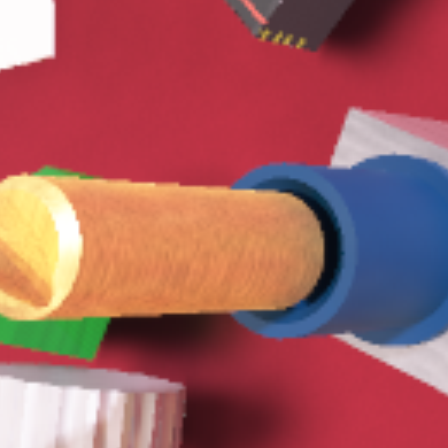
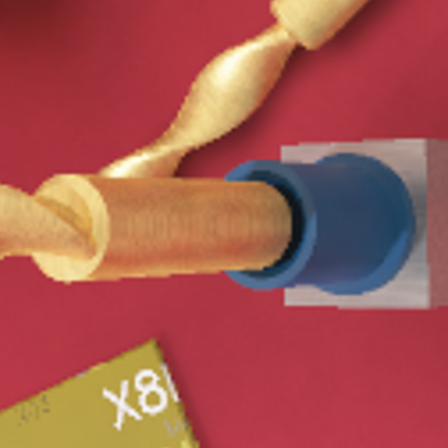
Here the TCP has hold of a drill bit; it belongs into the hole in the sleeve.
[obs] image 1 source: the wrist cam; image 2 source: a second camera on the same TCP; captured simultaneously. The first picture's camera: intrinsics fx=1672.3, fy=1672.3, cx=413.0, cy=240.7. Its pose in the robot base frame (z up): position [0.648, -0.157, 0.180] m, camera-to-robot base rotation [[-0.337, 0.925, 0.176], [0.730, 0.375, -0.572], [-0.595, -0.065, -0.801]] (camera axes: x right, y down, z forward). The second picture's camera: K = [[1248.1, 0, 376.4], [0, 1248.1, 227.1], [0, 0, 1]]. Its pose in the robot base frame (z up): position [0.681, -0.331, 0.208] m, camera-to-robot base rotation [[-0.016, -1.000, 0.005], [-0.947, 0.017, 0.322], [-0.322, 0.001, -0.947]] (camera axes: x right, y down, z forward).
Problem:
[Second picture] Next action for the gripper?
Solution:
It's lined up and straight, so guide it straight in.
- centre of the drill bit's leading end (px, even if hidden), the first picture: (280, 250)
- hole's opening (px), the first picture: (280, 250)
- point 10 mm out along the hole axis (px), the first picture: (223, 250)
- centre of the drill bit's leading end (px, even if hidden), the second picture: (259, 224)
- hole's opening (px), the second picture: (260, 224)
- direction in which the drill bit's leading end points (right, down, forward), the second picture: [0.47, -0.01, 0.89]
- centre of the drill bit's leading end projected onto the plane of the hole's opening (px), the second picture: (260, 224)
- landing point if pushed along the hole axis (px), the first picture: (281, 250)
